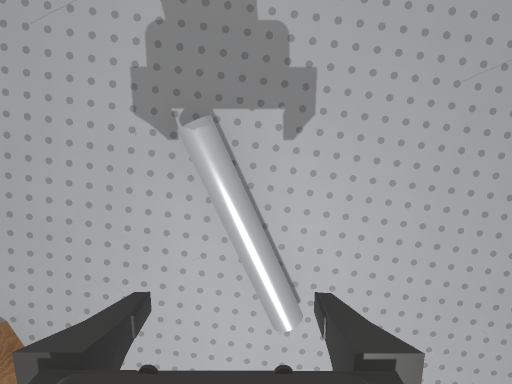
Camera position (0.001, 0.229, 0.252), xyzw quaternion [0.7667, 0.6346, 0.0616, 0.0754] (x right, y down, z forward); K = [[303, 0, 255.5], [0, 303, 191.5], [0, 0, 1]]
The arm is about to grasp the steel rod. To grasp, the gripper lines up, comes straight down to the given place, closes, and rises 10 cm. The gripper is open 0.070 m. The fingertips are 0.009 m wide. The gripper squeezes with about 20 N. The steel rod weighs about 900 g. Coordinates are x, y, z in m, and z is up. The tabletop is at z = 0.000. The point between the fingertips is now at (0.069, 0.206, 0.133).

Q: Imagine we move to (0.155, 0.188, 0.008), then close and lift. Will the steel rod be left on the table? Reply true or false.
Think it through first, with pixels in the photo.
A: Open fingertips: (203, 313) and (281, 313)
Their height above the table: 0.008 m
Way in: a finger hits the steel rod at (286, 323).
Answer: true
